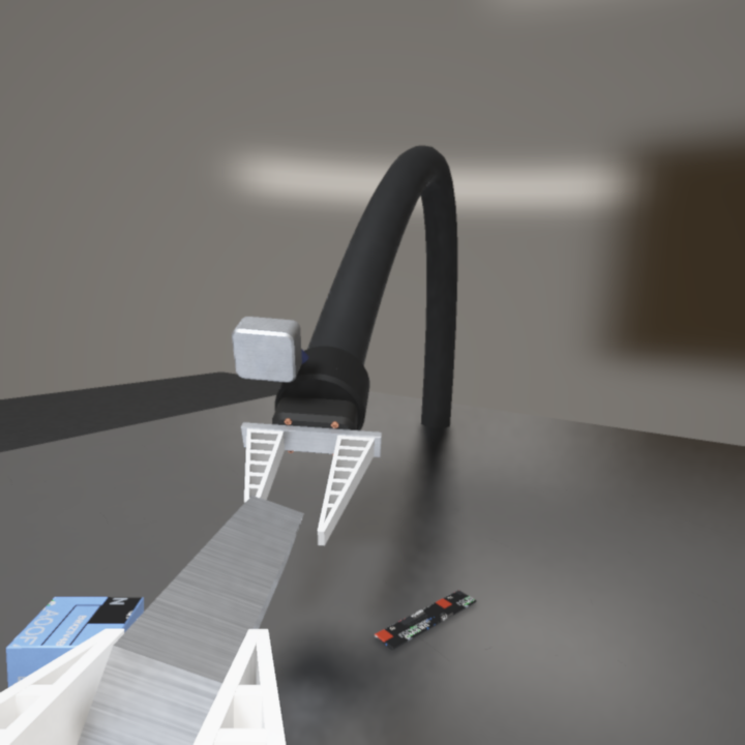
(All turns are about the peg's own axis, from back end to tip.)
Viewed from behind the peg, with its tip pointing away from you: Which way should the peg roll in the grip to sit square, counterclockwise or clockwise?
counterclockwise
